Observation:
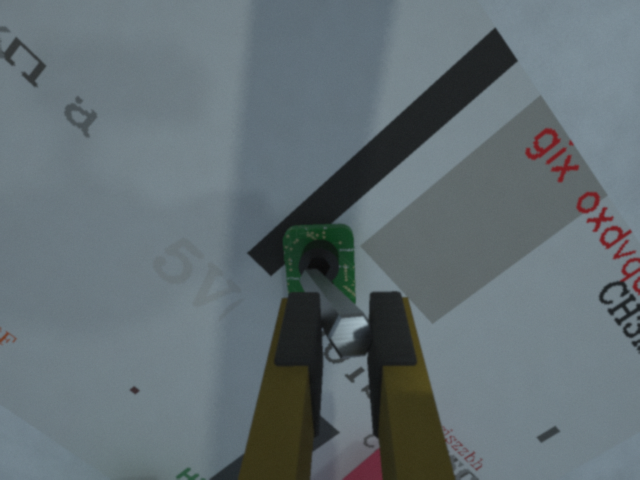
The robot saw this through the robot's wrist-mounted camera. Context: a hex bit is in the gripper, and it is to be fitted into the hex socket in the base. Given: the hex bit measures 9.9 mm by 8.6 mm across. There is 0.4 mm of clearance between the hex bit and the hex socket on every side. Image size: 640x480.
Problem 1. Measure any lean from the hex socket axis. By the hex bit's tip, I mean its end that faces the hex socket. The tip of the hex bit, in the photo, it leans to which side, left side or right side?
left

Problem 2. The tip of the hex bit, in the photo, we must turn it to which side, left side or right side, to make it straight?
right

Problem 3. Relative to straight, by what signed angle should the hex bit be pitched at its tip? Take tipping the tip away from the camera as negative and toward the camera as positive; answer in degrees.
+18°

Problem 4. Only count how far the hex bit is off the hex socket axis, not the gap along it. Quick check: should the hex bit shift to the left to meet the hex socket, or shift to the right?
It should shift to the right.

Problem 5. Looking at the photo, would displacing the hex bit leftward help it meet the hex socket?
No

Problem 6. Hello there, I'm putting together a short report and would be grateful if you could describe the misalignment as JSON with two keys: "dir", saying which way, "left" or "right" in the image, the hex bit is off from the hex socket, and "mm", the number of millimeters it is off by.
{"dir": "left", "mm": 2}
